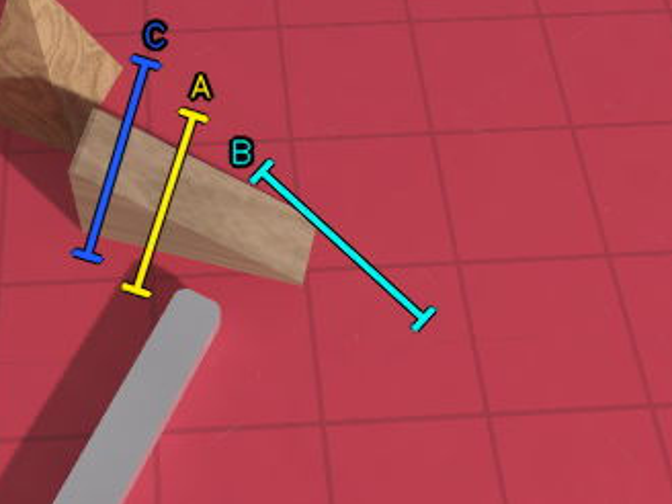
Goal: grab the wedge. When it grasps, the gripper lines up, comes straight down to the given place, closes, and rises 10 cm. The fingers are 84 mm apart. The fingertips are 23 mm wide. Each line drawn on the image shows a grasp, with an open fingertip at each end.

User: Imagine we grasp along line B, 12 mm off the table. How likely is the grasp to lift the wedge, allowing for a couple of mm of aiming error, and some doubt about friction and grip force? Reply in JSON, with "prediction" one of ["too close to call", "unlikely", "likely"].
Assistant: {"prediction": "unlikely"}
